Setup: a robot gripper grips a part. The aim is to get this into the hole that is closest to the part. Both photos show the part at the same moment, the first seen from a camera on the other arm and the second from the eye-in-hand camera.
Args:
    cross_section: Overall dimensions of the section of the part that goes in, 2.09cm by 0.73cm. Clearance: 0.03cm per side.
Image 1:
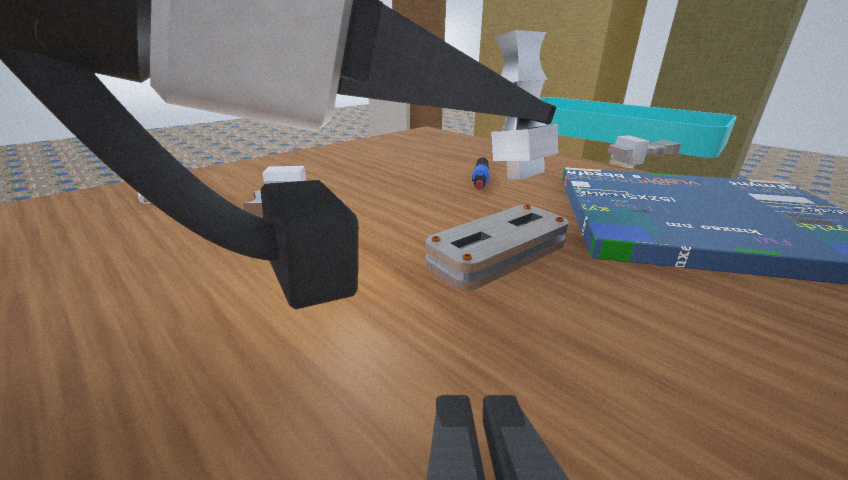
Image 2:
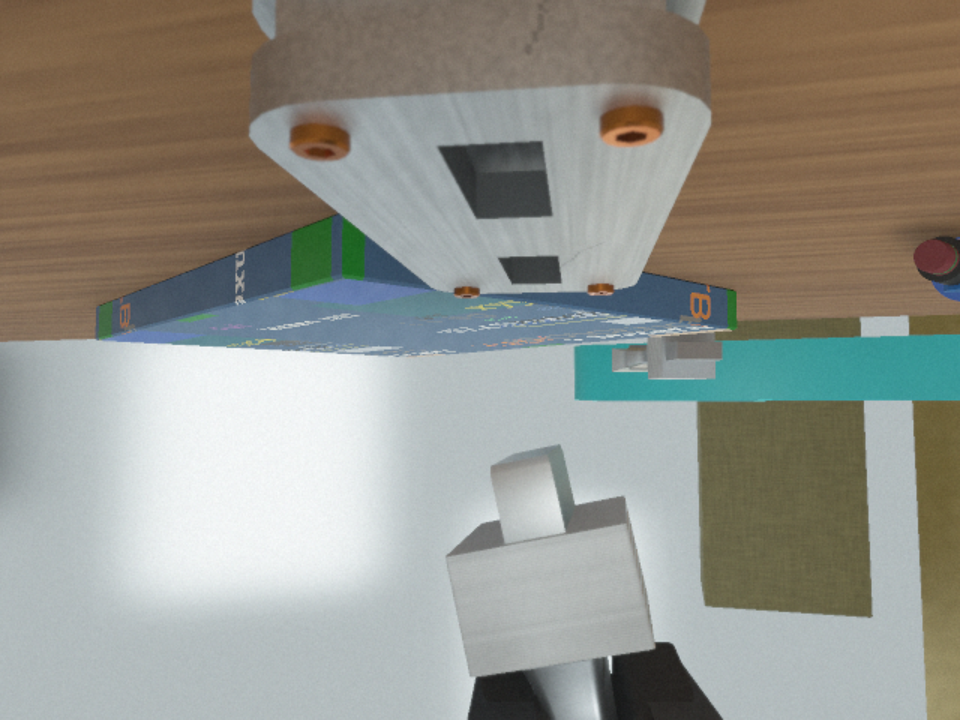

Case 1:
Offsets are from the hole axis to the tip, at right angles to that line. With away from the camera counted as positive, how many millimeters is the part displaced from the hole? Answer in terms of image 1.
-4.6 mm
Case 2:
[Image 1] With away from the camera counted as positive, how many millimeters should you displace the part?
4.6 mm
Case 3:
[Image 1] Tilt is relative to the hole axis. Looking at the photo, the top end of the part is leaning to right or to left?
left
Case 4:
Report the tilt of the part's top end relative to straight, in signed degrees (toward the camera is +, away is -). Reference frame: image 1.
-7°
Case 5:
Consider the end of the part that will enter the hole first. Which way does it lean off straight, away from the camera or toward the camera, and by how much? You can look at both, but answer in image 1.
Toward the camera, 7°
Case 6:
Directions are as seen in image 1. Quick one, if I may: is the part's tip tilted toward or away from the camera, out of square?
Toward
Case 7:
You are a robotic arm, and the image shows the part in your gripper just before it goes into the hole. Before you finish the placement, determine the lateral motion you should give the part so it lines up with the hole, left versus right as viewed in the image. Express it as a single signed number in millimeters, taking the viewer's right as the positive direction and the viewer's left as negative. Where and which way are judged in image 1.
+2.8 mm
